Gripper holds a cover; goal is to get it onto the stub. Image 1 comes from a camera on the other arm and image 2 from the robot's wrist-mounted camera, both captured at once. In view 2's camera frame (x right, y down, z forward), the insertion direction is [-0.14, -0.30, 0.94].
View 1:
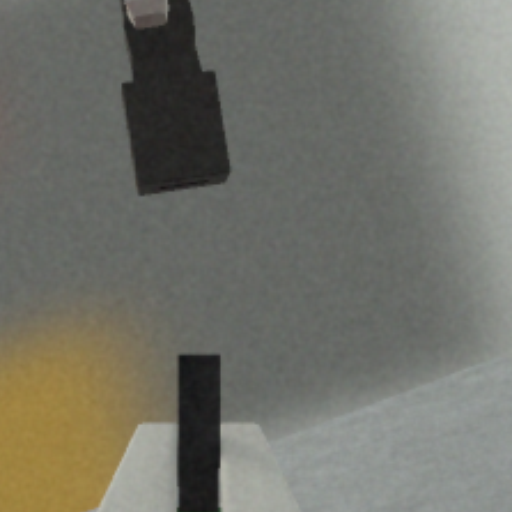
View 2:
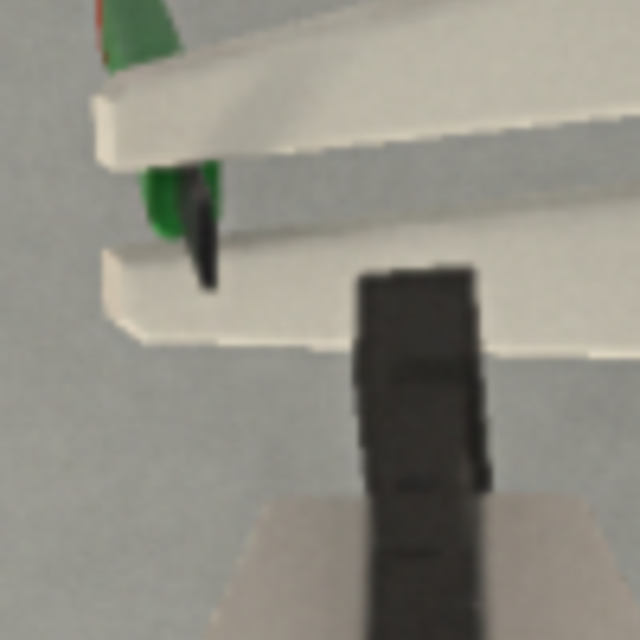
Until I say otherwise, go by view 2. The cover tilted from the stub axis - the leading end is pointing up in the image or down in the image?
Up
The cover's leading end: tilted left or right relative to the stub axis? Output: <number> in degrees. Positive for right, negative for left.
8
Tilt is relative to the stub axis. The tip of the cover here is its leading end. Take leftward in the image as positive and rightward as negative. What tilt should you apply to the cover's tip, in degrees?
8°
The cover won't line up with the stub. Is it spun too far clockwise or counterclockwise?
It's spun 5° too far counterclockwise.
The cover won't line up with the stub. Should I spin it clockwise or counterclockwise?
Spin it 5° clockwise.
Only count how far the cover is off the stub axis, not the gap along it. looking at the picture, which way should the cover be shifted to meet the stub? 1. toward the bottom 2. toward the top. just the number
2
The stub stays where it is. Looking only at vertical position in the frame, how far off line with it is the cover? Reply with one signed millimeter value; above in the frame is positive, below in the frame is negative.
-2 mm
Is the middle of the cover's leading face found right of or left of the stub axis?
Right
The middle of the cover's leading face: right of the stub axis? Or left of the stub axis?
Right
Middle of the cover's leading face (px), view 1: x=183, y=184
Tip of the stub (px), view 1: x=198, y=354
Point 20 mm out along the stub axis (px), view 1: x=198, y=226
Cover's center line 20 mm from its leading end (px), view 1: x=161, y=45
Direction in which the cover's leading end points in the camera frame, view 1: [0.16, 0.99, 0.04]
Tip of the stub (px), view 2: x=208, y=247
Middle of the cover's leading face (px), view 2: x=423, y=359
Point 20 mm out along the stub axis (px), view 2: x=231, y=315
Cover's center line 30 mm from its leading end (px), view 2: x=425, y=577
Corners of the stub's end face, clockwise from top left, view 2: x=197, y=202, x=215, y=201, x=218, y=291, x=201, y=292
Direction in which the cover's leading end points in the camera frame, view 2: [0.00, -0.46, 0.89]
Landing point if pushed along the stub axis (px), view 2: x=373, y=267
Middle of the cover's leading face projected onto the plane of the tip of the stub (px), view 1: x=184, y=363
